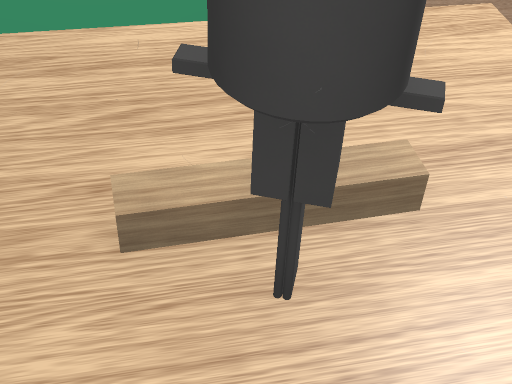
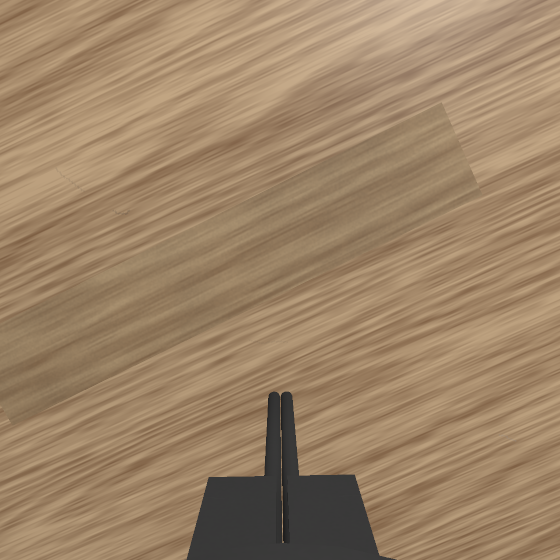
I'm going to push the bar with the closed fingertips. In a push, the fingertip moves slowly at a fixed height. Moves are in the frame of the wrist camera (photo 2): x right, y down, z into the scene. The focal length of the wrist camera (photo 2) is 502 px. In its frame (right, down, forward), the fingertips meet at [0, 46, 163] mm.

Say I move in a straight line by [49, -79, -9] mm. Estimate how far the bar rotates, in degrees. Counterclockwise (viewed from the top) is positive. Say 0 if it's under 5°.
11
